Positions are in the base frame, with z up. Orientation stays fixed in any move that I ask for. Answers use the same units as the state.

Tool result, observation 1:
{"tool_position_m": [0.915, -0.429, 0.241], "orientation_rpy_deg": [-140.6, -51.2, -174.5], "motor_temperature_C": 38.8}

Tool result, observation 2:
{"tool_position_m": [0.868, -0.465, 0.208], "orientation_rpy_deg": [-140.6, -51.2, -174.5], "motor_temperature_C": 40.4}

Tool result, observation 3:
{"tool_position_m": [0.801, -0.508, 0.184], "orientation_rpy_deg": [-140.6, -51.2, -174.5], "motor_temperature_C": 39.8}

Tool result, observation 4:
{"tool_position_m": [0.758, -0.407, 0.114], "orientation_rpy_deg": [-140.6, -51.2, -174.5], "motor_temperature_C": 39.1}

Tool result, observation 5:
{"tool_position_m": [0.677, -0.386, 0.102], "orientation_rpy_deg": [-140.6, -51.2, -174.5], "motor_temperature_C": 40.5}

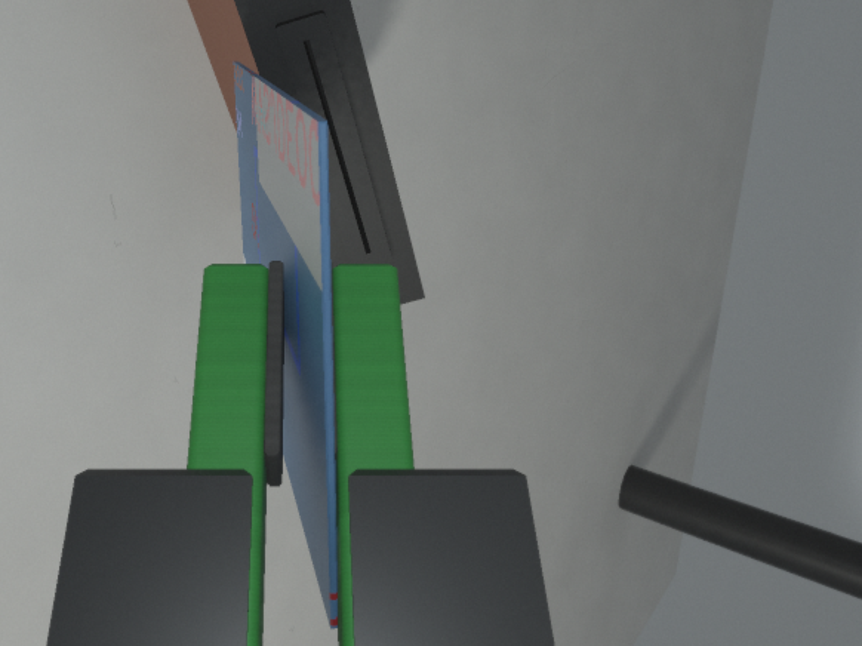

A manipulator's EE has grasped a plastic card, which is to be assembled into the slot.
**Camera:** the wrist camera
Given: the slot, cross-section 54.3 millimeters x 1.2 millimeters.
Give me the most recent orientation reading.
[-140.6, -51.2, -174.5]

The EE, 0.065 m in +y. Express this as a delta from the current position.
[0.000, 0.065, 0.000]

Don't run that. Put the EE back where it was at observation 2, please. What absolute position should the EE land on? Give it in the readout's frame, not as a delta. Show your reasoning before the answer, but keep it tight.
Now at [0.677, -0.386, 0.102]
Move by [0.191, -0.079, 0.106]
x: 0.677 + 0.191 = 0.868
y: -0.386 - 0.079 = -0.465
z: 0.102 + 0.106 = 0.208
So: [0.868, -0.465, 0.208]
